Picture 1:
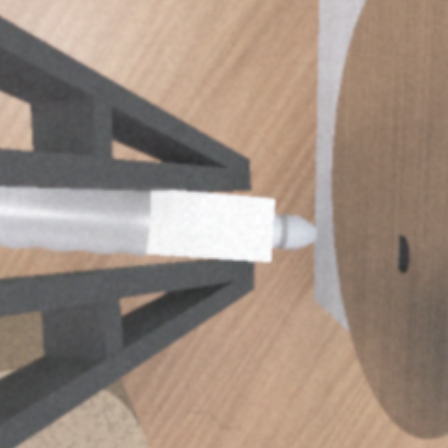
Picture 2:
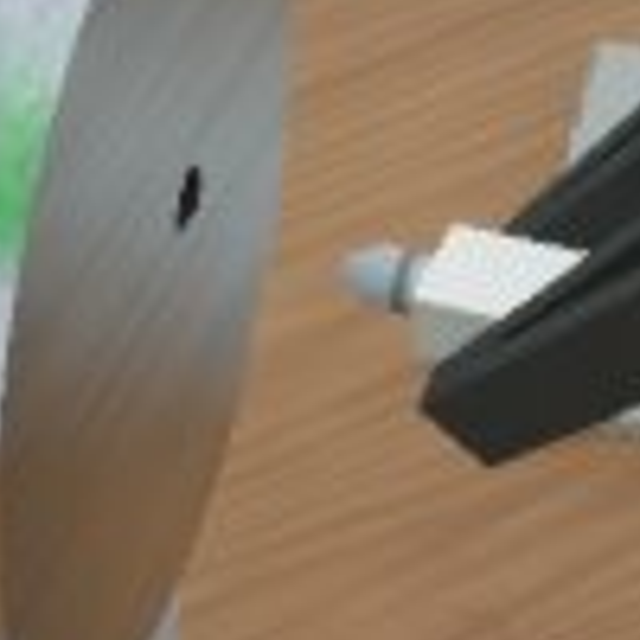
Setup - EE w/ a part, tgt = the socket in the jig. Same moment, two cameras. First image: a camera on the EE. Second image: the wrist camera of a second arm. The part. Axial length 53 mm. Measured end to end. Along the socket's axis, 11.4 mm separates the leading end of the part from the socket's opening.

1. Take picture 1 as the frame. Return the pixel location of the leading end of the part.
x=314, y=234

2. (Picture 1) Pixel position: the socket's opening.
x=402, y=254

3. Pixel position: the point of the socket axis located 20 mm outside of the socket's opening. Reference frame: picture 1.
x=246, y=261

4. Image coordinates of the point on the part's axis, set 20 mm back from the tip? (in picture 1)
x=148, y=221

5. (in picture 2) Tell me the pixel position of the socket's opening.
x=188, y=202

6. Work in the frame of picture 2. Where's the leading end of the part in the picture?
x=345, y=268

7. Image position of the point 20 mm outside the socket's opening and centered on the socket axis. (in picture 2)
x=490, y=258

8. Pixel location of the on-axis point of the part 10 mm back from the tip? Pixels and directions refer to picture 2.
x=494, y=303

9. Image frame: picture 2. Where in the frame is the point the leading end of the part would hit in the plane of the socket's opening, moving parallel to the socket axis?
x=175, y=236

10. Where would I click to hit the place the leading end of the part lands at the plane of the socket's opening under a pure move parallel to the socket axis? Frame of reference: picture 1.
x=400, y=231

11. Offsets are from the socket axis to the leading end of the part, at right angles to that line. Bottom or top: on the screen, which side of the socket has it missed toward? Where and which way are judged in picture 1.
top

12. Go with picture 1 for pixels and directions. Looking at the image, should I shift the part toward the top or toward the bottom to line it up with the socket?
Shift it toward the bottom of the image.

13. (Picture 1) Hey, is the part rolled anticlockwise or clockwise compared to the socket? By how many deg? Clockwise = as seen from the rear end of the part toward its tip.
10.8° anticlockwise

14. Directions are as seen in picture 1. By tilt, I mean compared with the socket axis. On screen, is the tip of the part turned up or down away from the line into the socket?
down

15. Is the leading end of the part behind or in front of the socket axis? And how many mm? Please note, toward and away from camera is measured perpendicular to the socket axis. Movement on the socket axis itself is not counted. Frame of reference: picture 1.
0.4 mm behind

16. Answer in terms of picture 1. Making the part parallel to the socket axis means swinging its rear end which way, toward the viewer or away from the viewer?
away

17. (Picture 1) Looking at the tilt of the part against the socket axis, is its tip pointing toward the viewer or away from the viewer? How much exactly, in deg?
3.0° away
